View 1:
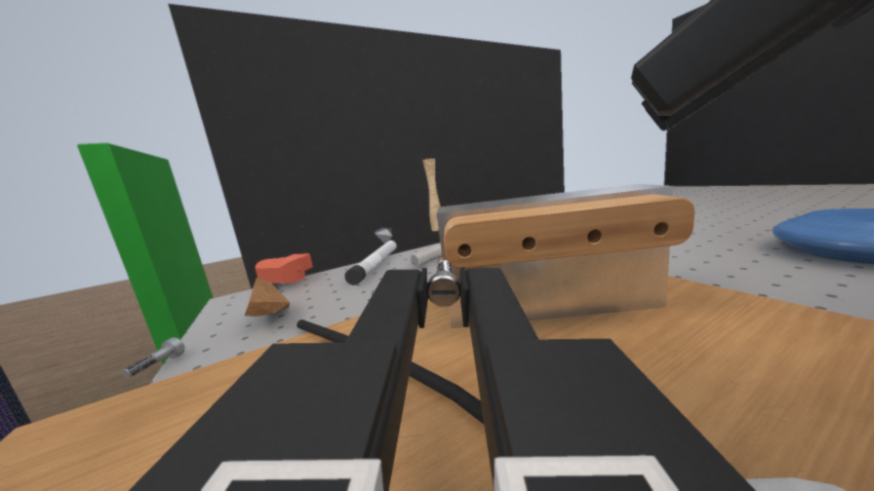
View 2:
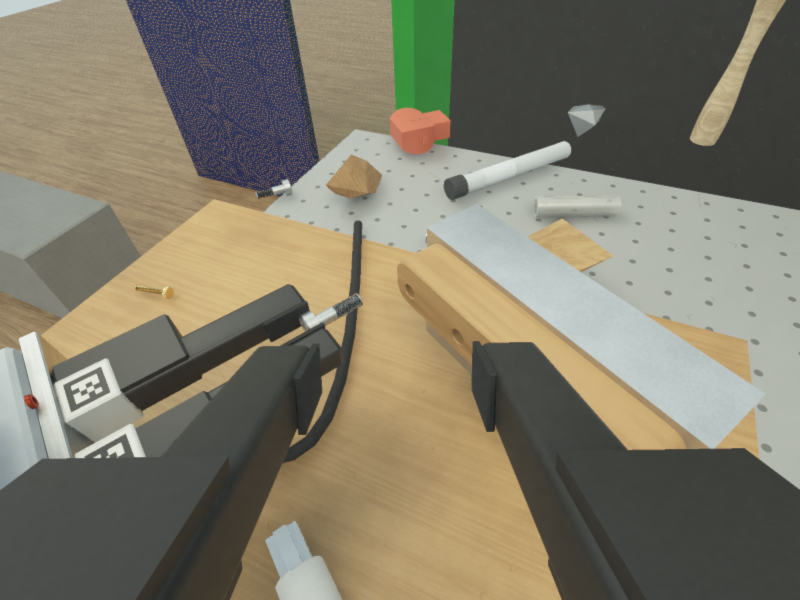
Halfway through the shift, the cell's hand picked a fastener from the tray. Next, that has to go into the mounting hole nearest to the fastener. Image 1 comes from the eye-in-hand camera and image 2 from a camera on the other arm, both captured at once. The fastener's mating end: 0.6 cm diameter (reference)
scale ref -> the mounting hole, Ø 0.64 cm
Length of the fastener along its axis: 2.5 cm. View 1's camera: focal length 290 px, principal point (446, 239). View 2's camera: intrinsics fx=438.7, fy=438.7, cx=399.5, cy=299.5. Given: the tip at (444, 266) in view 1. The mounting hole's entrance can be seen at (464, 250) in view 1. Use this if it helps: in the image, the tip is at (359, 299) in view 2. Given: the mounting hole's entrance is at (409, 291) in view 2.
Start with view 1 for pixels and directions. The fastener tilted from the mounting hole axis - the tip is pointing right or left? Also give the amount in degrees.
Left, 1 deg
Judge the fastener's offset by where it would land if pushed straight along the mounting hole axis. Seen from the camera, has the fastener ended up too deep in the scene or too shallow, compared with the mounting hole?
Too deep
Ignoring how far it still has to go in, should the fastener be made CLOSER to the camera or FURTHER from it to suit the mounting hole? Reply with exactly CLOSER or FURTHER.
CLOSER
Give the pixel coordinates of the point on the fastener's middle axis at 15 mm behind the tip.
(443, 280)
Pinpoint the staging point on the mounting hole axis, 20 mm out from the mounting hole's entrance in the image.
(467, 263)
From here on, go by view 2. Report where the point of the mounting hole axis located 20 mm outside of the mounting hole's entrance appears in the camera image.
(369, 313)
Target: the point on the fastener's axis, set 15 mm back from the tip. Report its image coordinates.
(328, 316)
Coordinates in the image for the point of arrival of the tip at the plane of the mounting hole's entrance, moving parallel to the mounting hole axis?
(396, 279)
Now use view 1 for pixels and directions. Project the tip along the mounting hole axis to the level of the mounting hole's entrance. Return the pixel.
(445, 254)
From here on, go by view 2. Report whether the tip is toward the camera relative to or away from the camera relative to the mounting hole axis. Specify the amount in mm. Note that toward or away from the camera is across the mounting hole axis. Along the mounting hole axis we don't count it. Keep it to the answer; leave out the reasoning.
Away, 6.5 mm
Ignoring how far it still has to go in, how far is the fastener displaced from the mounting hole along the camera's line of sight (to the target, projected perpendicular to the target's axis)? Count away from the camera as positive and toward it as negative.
+6.5 mm
